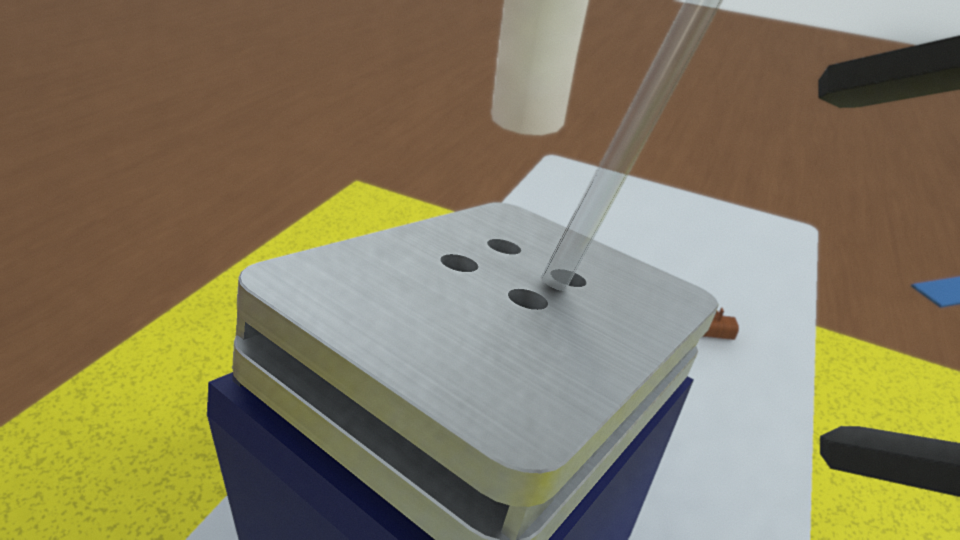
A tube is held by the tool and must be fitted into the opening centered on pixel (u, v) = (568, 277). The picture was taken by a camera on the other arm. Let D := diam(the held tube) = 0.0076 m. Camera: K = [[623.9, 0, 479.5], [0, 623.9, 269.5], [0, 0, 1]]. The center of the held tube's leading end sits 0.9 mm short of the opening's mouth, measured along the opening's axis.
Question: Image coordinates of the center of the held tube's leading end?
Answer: (553, 282)
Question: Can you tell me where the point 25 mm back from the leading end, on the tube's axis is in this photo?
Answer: (597, 200)
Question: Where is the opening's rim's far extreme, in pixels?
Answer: (570, 271)
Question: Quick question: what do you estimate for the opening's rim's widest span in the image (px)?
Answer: 37
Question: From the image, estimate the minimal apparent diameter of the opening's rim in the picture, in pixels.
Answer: 15
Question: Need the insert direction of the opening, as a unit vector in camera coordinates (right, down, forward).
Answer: [-0.22, 0.88, 0.42]
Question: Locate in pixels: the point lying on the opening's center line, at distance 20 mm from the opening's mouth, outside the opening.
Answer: (589, 212)
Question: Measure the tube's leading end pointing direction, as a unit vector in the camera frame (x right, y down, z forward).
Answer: [-0.40, 0.84, 0.35]
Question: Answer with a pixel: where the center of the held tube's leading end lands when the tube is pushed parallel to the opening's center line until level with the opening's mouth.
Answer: (552, 285)
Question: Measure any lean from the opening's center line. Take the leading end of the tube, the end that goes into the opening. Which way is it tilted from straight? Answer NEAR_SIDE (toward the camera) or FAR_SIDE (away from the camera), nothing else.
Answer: NEAR_SIDE
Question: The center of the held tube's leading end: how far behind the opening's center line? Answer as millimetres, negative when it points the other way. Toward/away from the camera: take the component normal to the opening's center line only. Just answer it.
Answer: -8.5
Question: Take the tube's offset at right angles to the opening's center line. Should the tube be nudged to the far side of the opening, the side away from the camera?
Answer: Yes
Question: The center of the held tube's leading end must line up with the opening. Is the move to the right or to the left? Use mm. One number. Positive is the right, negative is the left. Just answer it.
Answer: 3.5
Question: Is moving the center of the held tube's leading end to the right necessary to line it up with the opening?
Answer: yes
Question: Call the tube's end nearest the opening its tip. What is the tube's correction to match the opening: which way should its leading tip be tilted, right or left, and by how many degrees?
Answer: Right, 10 degrees
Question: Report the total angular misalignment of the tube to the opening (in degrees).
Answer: 11
